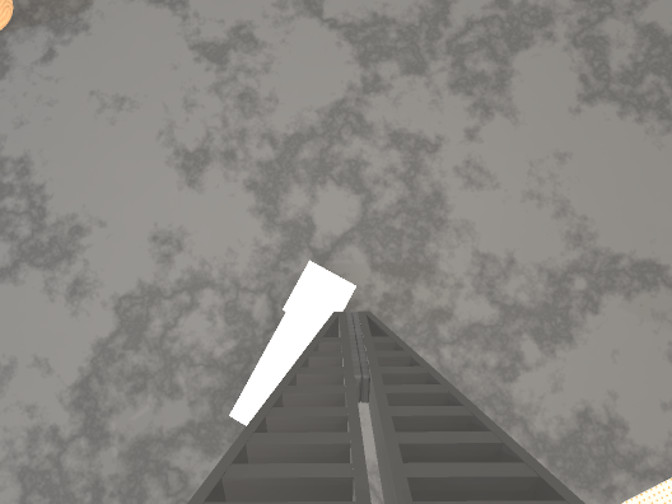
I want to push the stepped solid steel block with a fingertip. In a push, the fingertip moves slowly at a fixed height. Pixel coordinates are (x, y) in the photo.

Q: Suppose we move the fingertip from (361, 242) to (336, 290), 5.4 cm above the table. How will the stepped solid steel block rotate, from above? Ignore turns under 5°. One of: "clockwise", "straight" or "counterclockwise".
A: straight
